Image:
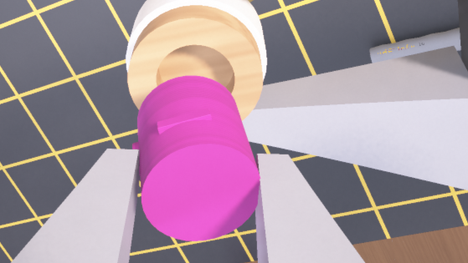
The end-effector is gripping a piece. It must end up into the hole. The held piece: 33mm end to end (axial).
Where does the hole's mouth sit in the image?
[195, 80]
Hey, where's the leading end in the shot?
[185, 102]
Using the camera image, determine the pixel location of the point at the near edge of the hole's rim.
[198, 44]
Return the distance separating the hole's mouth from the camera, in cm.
15.3 cm
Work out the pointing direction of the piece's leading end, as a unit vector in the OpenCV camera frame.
[-0.16, -0.41, 0.90]
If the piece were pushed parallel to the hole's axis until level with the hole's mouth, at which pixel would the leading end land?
[186, 86]
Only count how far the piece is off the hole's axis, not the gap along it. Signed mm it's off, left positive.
2 mm
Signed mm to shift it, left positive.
-2 mm
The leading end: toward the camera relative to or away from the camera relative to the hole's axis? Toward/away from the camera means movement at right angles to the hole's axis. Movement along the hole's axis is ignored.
away
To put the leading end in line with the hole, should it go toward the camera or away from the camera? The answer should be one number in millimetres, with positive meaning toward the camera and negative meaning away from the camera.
2
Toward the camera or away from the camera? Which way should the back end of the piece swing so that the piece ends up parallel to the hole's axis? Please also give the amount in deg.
0°
